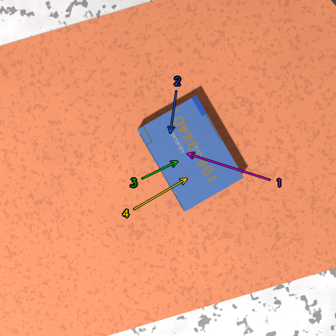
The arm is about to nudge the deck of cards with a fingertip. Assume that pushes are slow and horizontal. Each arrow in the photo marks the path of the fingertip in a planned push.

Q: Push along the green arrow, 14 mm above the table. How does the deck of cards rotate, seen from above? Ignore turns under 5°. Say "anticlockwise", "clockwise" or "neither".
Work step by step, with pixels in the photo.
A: The push goes from [142, 178] to [176, 161].
In the photo, it goes mostly right.
The center of mass is at [189, 153].
The push's line passes through the center of mass.
Pushing right, through the center of mass, slides it with almost no turn.
Answer: neither
